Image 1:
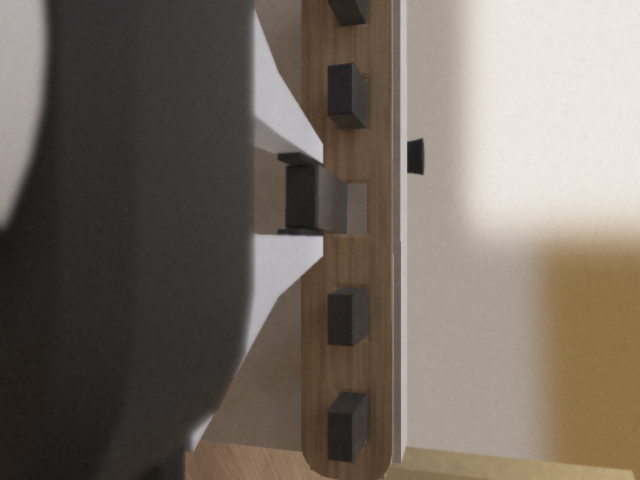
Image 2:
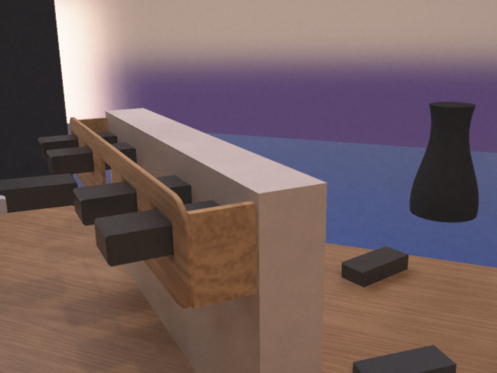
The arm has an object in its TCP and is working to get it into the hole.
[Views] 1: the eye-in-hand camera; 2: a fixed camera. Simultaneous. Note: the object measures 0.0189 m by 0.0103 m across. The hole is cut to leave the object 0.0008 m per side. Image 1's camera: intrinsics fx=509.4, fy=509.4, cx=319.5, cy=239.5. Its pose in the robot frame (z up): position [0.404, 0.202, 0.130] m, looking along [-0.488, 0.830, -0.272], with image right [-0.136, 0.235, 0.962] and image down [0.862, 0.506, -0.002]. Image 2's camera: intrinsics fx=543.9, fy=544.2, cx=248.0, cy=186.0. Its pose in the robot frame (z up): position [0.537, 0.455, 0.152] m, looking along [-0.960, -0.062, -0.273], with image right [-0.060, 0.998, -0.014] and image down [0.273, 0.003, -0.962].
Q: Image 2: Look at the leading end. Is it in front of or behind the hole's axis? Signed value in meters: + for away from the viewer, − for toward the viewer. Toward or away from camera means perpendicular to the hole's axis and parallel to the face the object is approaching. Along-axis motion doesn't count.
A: -0.0004
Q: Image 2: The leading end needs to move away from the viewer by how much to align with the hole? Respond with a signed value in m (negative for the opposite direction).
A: 0.0004
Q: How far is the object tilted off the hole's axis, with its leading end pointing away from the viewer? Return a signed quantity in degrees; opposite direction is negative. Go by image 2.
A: -1
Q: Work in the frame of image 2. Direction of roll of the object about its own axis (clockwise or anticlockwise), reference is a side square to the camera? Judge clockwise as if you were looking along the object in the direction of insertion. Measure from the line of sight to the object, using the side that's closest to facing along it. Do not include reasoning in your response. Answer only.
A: clockwise
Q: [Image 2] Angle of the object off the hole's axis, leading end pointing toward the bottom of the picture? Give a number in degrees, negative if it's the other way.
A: 2
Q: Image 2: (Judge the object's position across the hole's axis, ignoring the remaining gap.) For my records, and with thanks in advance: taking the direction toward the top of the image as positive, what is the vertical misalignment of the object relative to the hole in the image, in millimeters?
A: -4.0 mm
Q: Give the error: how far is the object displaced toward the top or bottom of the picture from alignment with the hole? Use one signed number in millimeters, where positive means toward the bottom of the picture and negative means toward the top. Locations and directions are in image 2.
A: +4.0 mm
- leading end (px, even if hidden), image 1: (334, 209)
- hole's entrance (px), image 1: (352, 208)
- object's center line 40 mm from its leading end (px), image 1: (305, 198)
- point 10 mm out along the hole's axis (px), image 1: (346, 206)
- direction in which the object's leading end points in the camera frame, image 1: [0.25, 0.03, 0.97]
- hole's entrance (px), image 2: (106, 176)
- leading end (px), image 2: (75, 188)
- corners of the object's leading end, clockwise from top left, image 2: (72, 175), (77, 183), (79, 202), (73, 192)
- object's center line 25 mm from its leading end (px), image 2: (17, 194)
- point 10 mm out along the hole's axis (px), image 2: (85, 178)
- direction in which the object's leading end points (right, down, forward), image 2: [0.90, -0.11, 0.41]
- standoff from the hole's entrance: 0.0150 m
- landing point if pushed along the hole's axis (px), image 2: (107, 184)
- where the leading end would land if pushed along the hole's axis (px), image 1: (343, 211)
